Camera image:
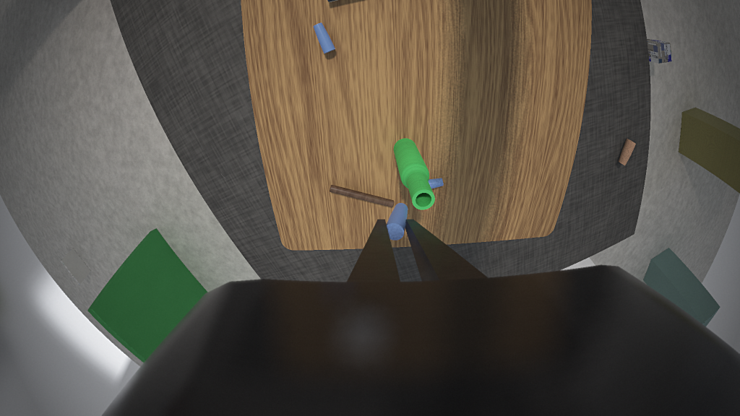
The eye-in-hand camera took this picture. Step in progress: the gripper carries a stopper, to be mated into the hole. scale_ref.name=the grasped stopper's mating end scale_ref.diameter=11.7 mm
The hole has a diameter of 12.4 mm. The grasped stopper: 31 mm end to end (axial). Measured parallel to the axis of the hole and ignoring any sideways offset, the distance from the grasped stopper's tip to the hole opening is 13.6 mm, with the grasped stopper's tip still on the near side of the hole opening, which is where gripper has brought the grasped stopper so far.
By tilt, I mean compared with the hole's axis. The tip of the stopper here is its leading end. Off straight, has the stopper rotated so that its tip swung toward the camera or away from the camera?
Away from the camera
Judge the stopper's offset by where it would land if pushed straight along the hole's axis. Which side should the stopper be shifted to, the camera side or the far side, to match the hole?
The far side, 6.1 mm.
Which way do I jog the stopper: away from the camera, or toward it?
away
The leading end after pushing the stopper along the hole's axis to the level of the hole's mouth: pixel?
(399, 199)
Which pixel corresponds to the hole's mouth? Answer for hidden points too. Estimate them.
(423, 199)
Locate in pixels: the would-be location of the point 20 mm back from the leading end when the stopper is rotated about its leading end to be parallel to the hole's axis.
(404, 224)
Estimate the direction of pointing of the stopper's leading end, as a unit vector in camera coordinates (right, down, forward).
[0.24, -0.46, 0.86]
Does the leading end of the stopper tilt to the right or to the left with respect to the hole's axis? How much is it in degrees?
13 deg right
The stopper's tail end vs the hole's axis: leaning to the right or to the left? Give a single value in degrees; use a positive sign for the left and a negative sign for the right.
13
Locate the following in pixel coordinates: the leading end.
(401, 208)
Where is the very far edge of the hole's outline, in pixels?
(425, 206)
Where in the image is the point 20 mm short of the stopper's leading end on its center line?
(396, 222)
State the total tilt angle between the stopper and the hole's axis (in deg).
15
